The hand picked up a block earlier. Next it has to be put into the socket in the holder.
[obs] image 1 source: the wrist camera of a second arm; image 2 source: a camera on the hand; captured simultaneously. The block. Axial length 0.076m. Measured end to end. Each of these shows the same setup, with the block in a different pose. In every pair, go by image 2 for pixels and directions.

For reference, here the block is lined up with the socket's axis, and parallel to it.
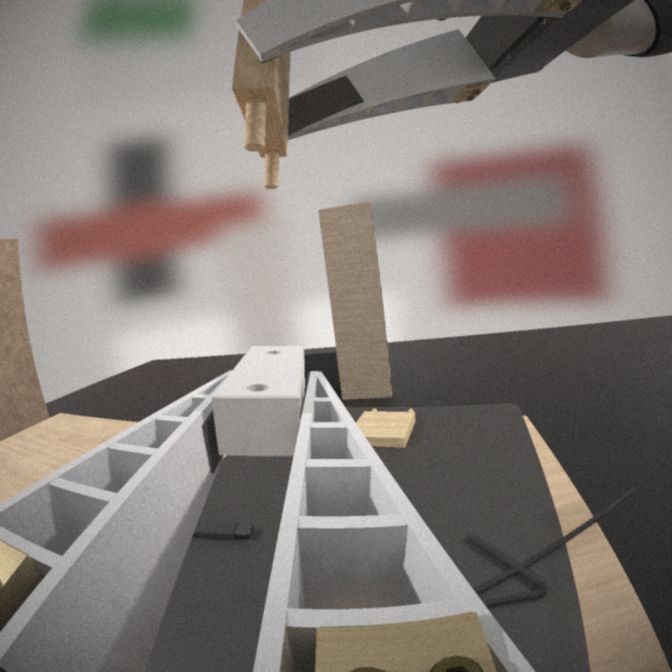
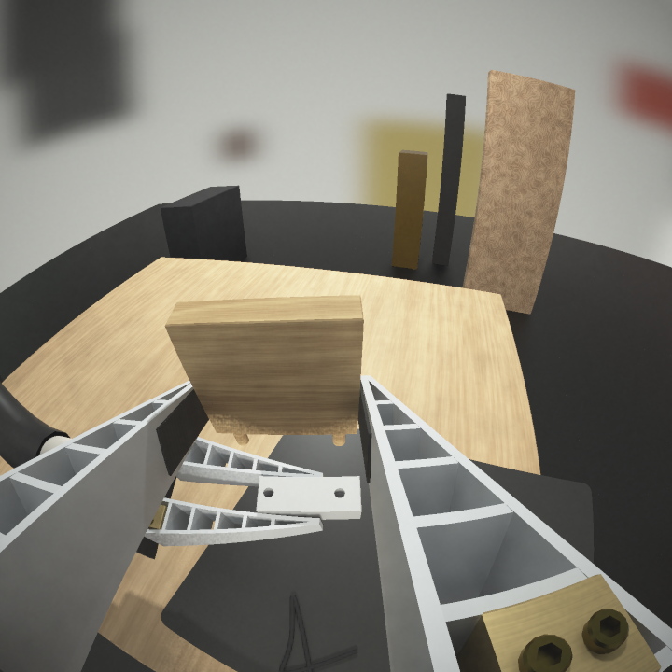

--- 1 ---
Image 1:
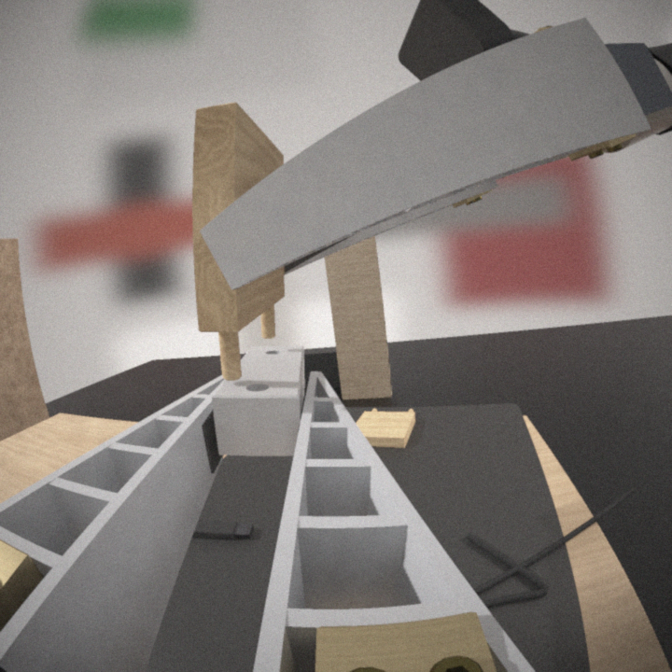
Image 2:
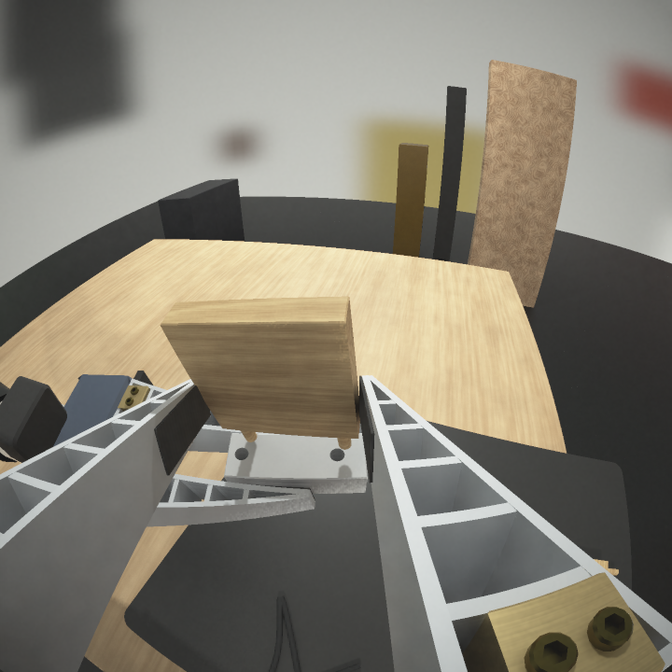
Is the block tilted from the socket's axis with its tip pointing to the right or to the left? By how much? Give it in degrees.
Right, 5 degrees

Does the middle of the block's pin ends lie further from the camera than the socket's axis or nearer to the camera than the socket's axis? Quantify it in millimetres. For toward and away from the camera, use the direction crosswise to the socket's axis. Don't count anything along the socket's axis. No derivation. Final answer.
Further, 3.9 mm

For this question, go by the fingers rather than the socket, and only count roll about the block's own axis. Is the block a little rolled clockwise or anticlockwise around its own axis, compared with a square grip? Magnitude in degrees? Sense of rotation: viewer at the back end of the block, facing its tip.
Clockwise, 8 degrees

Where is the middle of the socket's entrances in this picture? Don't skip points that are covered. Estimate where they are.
(288,455)

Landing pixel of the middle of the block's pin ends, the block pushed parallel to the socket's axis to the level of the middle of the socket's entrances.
(297,445)

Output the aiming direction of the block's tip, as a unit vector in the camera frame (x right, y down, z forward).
[0.12, 0.73, 0.67]

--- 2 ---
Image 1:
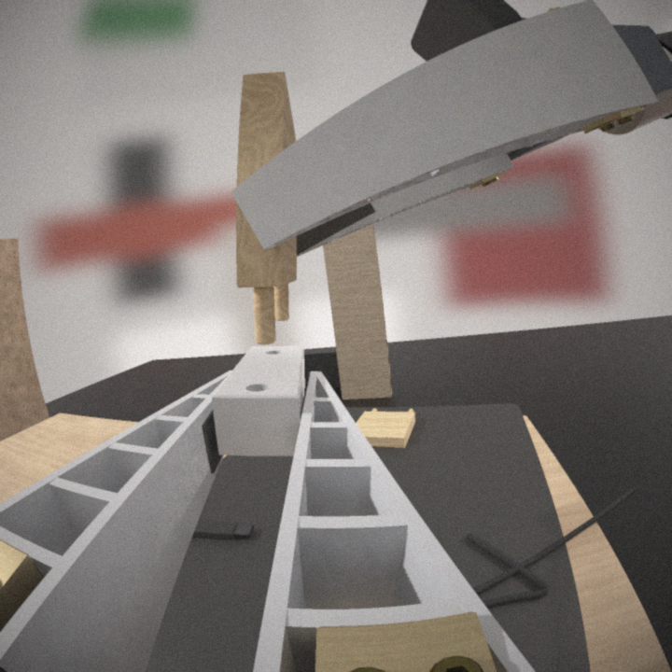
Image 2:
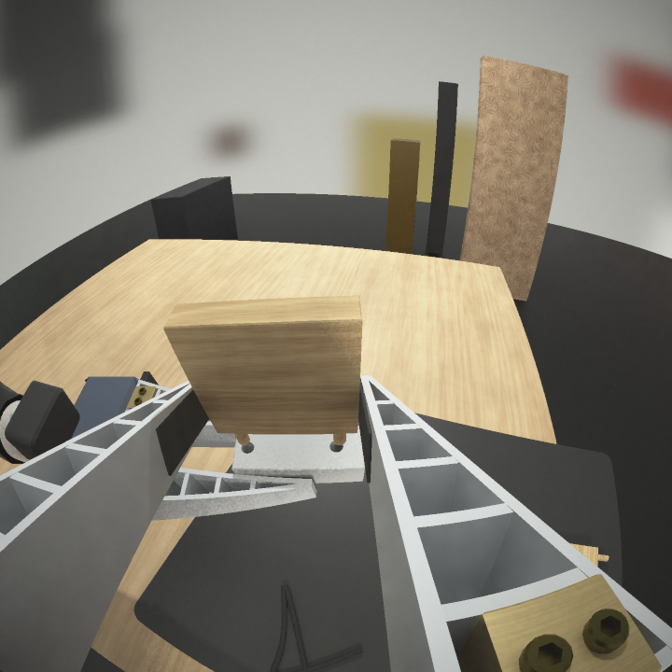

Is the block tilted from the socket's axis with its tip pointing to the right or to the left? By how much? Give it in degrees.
Right, 1 degree

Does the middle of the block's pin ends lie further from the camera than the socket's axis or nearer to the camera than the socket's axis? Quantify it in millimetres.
Nearer, 3.6 mm

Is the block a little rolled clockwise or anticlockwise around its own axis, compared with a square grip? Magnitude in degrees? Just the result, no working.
0 degrees

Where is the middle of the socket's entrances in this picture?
(291,447)

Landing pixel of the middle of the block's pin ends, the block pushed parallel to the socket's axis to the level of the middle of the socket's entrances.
(294,453)

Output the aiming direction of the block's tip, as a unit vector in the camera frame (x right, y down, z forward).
[0.04, 0.73, 0.68]

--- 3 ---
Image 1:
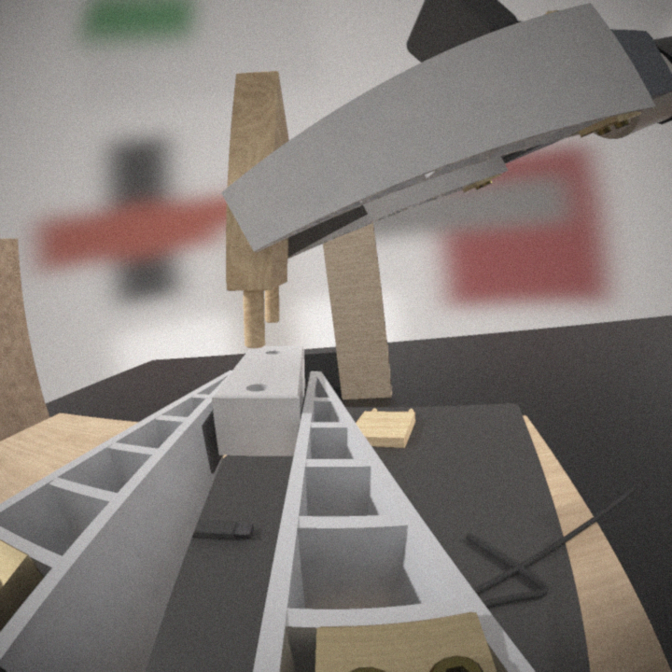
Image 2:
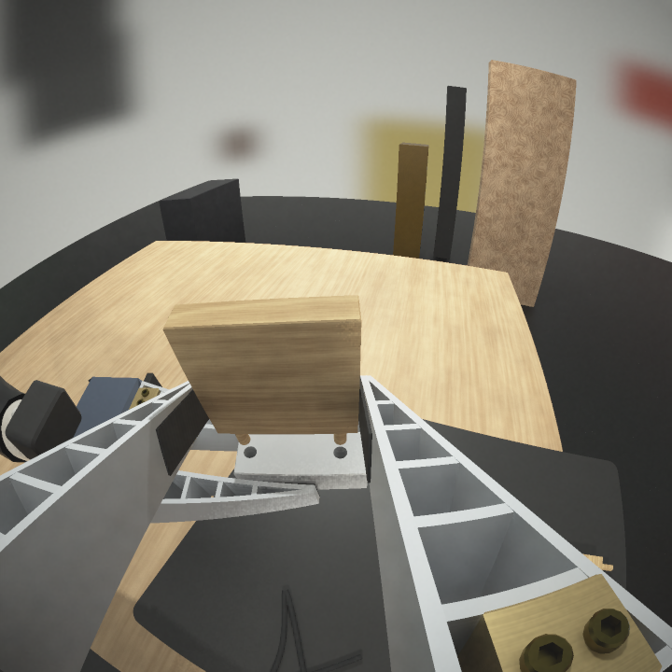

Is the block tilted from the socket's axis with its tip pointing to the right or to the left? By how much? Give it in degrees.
Right, 1 degree

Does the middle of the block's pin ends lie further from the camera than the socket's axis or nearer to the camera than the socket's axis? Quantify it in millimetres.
0.0 mm

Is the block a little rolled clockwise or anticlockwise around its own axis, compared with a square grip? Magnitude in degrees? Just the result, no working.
0 degrees

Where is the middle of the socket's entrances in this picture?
(294,453)

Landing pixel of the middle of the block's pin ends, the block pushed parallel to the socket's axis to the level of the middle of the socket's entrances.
(294,453)

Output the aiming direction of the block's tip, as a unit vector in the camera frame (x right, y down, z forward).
[0.04, 0.73, 0.69]

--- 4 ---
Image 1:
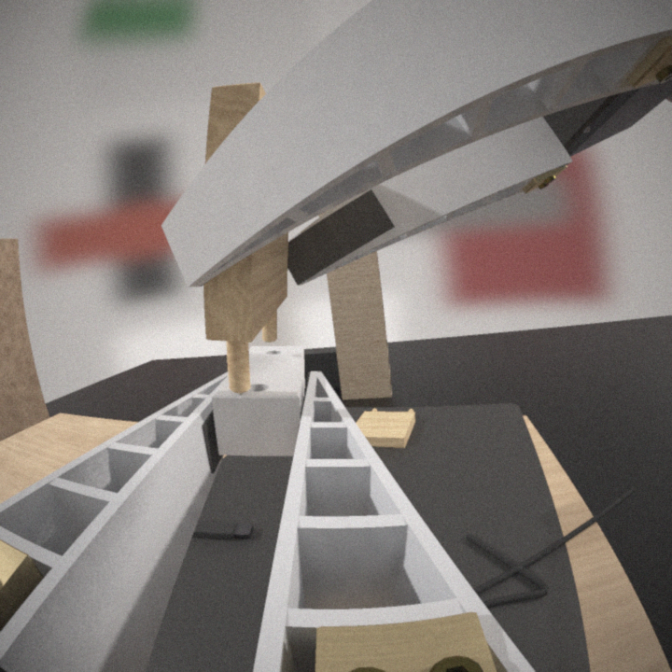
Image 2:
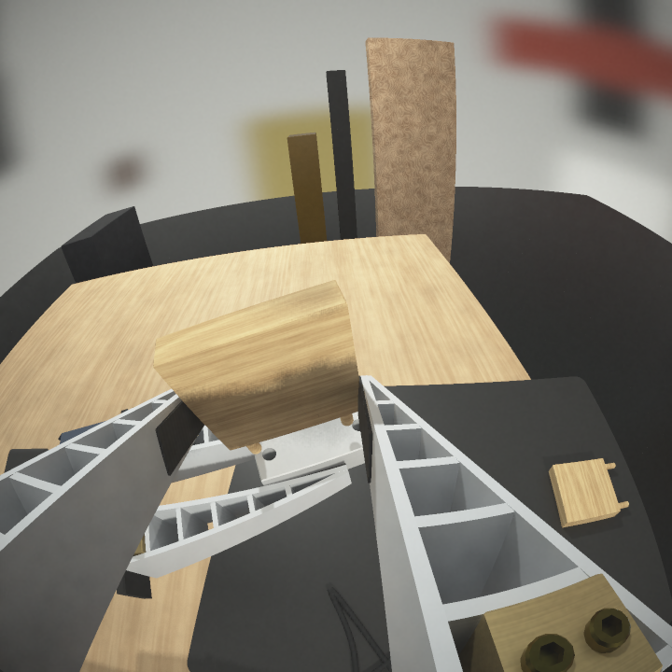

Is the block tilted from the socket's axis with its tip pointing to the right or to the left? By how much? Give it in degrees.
Right, 6 degrees

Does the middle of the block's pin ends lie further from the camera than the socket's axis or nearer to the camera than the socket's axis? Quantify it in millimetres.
Further, 1.8 mm

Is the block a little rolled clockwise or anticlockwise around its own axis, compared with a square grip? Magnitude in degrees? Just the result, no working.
Anticlockwise, 15 degrees

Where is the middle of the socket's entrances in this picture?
(314,440)

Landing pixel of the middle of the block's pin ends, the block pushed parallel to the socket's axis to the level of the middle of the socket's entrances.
(302,439)

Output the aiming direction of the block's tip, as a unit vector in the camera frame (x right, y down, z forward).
[0.15, 0.66, 0.74]
